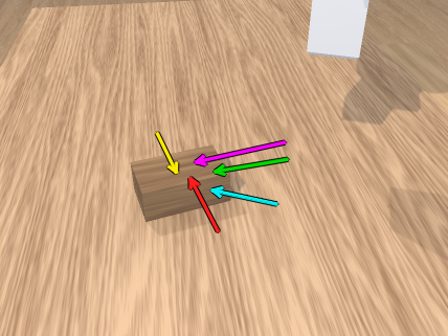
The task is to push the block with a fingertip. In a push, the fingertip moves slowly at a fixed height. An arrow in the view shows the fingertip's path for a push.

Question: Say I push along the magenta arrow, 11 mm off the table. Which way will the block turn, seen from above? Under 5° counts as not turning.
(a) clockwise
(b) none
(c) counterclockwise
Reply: c
